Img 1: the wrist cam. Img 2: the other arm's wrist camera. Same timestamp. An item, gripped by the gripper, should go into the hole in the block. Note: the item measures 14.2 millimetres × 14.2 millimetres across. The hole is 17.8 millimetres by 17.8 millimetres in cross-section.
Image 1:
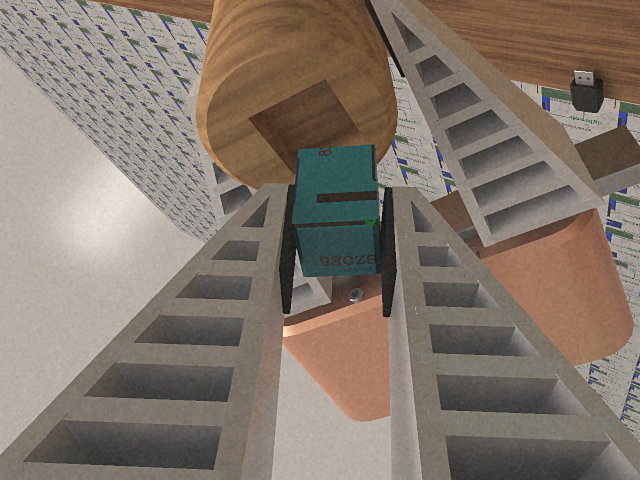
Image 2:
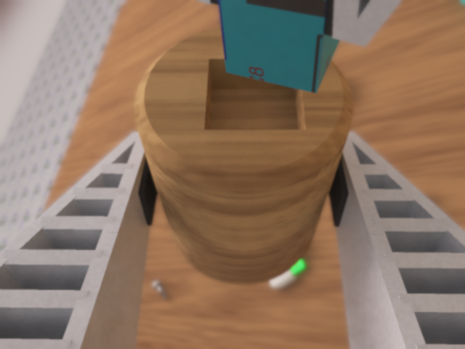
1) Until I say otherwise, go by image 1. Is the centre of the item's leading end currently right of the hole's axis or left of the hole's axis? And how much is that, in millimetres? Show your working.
Leading end at (340,172), hole at (308,130)
Gap along the axis ≈ 11.9 mm
Pushed straight in, it lands at (337,134)
Its miss has a component of 28.4 px right
Scale that way ≈ 4.86 px/mm
Offset = 28.4 / 4.86 = 5.8 mm
Answer: Right, 5.8 mm

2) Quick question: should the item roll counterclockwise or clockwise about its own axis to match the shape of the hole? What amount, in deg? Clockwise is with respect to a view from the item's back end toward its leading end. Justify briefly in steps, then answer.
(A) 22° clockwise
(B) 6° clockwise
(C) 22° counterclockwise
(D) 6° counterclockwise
Across its leading end, its midline runs from (309,174) to (372,170)
Matched to the hole, that would run from (312,183) to (369,161)
So it's rolled about 22° clockwise
Answer: C

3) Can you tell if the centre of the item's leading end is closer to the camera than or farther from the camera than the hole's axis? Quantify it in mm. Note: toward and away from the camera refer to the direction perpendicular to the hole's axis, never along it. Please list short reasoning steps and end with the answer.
Image 1: leading end at (340,172), hole at (308,130)
Image 2: leading end at (285,57), hole at (254,92)
Let g be the gap along the axis, d the offset away from image 1's camera, and s the offset to the right in image 1
s ≈ 5.8 mm
In image 1 it looks 8.2 mm out along the axis: 0.61 g + 0.79 d - 0.03 s = 8.2
In image 2 it looks 5.5 mm out along the axis: 0.69 g - 0.66 d - 0.3 s = 5.5
Solving: g = 11.9 mm, d = 1.4 mm
Answer: Farther, 1.4 mm

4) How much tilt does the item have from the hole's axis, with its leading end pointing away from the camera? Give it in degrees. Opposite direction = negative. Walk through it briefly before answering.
Leading end at (340,172)
20 mm back along its center line: (338,250)
If it were straight, that would be at (347,251)
The difference has a component of 1.1 px closer to the camera
At about 3.81 px/mm, that's 1.1 / 3.81 = 0.3 mm
Its back end leans asin(0.3 / 20) = 1° that way, so its leading end points farther from the camera
Answer: 1

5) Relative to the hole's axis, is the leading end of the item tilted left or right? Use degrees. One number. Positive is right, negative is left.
4

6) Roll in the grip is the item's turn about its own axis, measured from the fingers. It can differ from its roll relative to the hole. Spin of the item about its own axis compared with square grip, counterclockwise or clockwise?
Counterclockwise
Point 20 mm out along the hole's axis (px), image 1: (310,198)
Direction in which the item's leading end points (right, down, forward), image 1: [0.04, -0.74, 0.67]
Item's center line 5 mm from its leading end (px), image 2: (286,30)
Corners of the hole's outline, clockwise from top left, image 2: (208,59), (299,58), (306,129), (204,129)
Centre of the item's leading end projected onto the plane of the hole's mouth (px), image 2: (280,107)

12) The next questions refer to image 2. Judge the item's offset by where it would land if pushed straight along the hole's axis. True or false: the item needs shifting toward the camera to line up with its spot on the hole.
False

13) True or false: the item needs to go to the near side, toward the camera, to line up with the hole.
False
